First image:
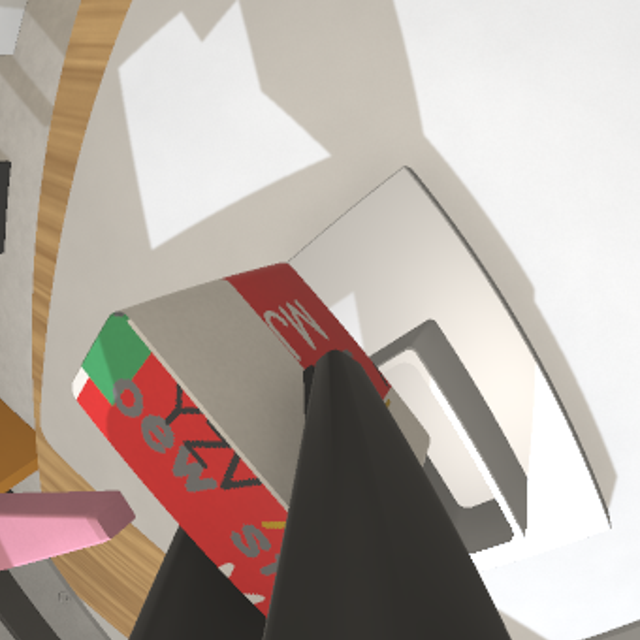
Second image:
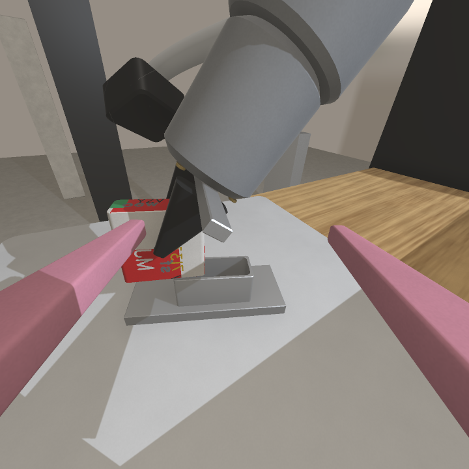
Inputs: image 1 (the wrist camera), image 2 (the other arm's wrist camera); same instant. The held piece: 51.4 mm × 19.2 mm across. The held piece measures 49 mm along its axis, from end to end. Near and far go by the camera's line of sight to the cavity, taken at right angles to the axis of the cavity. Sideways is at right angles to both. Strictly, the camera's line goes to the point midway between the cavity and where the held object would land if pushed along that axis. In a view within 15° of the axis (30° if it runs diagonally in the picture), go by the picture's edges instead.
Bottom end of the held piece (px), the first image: (331, 373)
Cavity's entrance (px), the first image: (434, 471)
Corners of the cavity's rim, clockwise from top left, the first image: (339, 399), (409, 357), (517, 539), (448, 561)
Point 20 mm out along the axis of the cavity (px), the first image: (414, 523)
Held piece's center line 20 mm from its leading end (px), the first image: (294, 409)
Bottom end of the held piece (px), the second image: (167, 270)
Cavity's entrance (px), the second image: (213, 267)
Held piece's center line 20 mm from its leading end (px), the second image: (163, 246)
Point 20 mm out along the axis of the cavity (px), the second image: (213, 245)
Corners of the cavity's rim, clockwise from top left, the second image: (178, 259), (246, 257), (251, 274), (176, 278)
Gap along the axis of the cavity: 3.9 mm
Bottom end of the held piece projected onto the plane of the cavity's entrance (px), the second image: (167, 274)
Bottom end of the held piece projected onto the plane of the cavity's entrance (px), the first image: (337, 367)
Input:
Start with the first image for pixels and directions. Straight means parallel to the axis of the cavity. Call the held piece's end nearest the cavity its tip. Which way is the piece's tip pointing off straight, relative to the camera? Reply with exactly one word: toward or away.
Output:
away
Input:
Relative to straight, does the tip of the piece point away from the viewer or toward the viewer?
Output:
away
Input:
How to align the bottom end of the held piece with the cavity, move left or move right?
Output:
Right
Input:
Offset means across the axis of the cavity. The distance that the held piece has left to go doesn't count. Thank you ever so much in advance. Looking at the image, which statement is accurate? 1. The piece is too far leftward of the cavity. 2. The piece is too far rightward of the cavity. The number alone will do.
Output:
1
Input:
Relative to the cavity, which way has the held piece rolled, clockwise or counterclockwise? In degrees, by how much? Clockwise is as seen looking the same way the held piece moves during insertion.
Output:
4° counterclockwise
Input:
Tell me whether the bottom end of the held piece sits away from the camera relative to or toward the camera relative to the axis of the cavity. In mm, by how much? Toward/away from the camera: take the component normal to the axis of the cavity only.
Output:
9.7 mm toward
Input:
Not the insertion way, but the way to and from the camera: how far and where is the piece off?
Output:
9.7 mm too close to the camera
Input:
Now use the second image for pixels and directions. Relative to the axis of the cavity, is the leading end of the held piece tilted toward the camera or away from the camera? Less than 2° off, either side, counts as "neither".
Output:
Toward
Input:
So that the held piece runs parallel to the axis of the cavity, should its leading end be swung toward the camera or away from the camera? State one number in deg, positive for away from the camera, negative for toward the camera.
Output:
3
